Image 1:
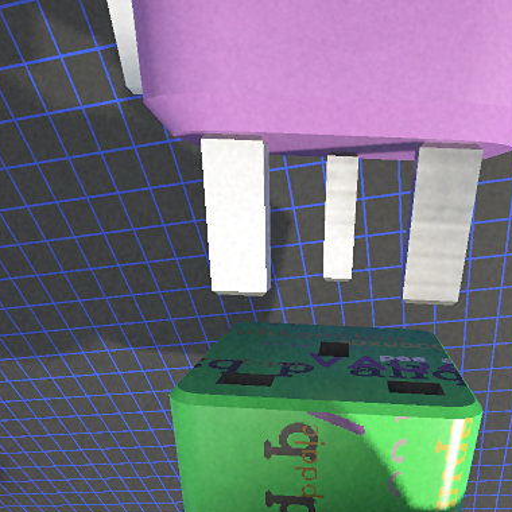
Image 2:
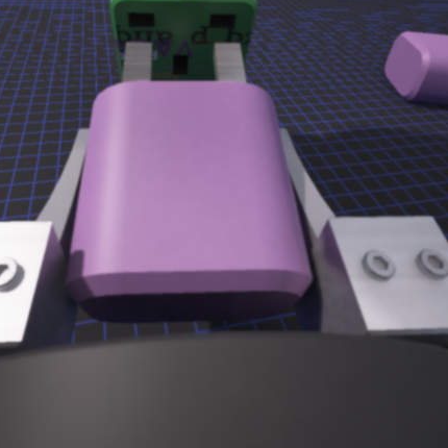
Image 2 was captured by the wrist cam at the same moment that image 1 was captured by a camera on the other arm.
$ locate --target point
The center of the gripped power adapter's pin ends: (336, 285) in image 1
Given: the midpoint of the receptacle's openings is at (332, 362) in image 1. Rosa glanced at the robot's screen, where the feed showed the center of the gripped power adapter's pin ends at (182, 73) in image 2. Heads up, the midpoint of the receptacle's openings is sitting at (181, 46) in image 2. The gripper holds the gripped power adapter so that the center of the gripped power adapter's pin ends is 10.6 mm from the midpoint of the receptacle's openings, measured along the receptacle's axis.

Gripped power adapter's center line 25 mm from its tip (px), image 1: (347, 42)
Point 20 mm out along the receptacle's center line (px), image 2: (182, 99)
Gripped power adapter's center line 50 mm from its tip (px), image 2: (187, 262)
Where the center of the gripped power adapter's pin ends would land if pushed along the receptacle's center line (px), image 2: (181, 46)
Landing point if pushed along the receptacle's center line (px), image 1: (332, 362)

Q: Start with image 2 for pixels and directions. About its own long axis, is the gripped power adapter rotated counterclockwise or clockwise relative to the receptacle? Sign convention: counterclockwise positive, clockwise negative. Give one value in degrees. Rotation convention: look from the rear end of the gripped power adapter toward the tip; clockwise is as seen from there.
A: 0

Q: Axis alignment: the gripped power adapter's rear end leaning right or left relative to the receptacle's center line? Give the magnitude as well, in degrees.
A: 0 deg
